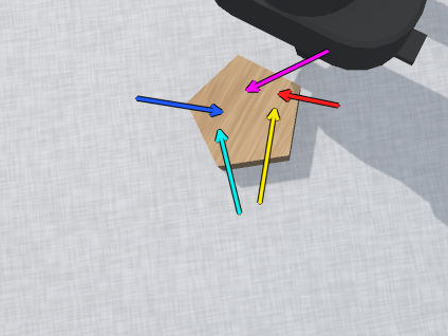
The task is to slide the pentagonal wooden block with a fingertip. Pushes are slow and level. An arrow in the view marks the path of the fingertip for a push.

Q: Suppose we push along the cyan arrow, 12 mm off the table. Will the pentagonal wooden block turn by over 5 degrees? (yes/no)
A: yes
